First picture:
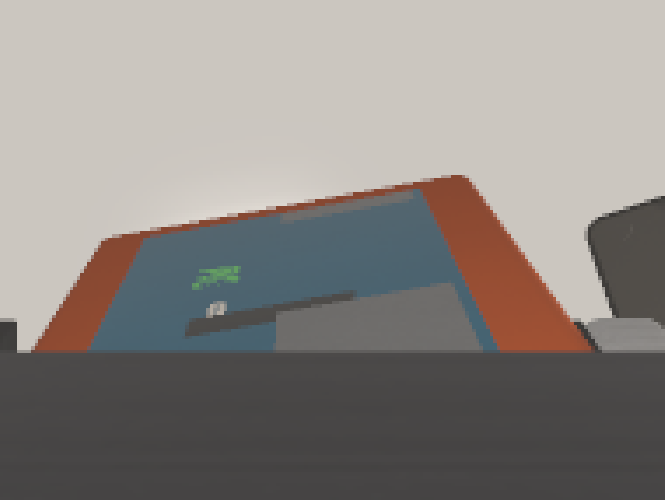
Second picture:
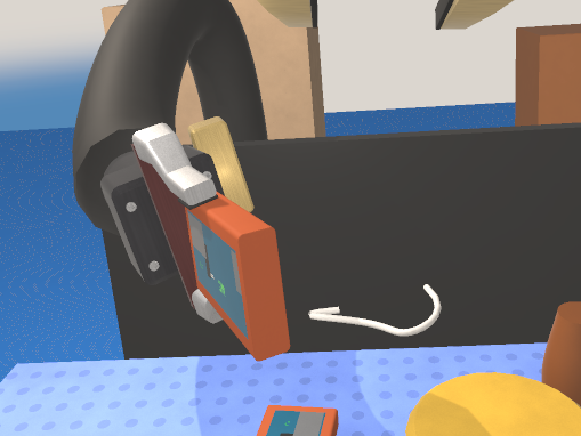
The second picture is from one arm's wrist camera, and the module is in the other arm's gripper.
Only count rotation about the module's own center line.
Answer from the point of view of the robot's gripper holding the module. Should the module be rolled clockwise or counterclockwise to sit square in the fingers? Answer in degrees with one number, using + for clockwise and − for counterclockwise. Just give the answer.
10
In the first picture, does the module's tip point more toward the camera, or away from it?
Away
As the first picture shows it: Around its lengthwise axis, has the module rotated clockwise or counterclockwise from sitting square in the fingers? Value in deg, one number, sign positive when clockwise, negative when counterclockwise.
-10
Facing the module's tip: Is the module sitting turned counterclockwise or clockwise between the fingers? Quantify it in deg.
Clockwise, 10 degrees
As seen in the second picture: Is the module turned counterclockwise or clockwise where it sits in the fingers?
Clockwise
